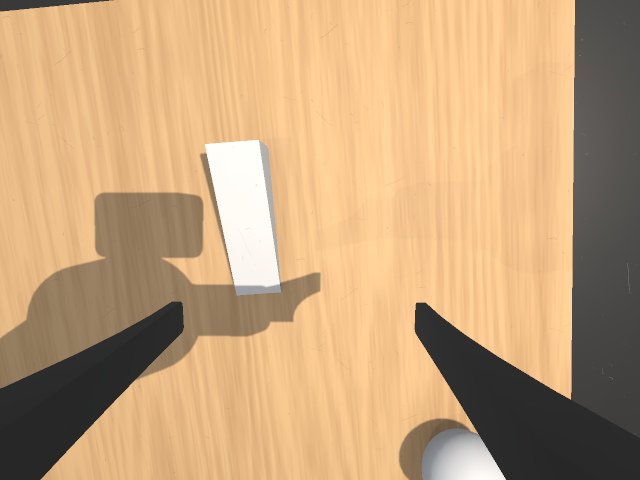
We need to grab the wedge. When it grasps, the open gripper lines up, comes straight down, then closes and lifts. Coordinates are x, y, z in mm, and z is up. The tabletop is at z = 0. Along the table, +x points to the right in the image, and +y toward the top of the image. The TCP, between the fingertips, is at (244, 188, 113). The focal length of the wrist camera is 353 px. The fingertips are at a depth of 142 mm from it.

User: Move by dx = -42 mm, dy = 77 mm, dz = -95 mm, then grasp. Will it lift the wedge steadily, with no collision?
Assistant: Yes
